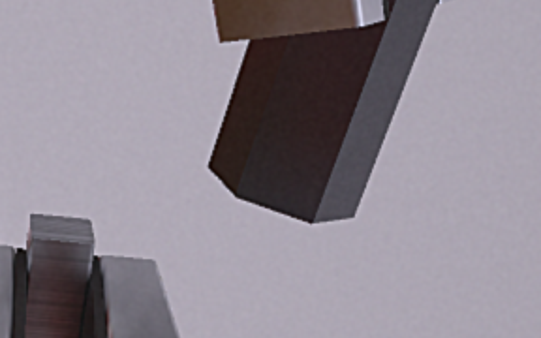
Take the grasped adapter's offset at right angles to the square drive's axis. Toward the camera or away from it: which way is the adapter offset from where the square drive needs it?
Away
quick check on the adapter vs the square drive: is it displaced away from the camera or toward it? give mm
away from the camera, 7 mm
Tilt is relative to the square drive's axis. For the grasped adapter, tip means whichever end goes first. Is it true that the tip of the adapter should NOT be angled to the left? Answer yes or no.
yes
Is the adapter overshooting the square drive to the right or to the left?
right
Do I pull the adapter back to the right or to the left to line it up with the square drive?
left
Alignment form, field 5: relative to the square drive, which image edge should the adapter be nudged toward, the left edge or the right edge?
Left edge
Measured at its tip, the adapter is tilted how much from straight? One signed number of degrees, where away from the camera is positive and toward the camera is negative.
-2°
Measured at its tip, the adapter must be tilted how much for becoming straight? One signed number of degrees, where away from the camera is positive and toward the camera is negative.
+2°
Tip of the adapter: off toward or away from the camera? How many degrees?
Toward, 2°
